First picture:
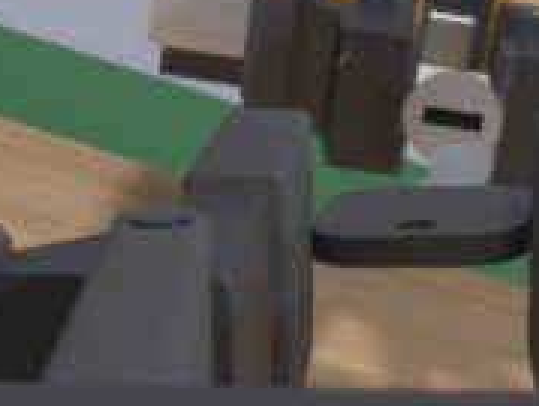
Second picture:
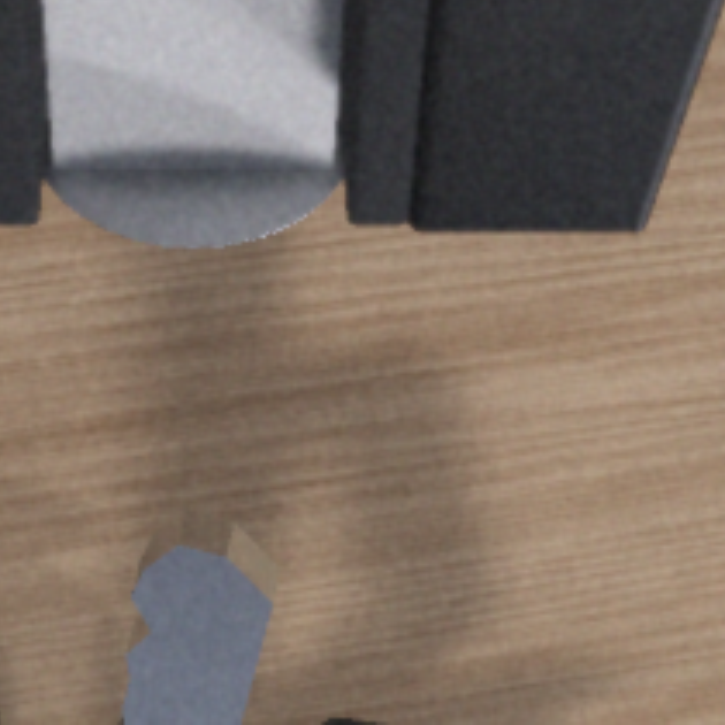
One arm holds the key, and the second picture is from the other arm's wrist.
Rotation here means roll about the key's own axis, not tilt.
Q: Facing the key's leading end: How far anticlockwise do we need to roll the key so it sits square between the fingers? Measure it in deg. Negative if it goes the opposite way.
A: 3

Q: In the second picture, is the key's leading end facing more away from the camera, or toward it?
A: Toward
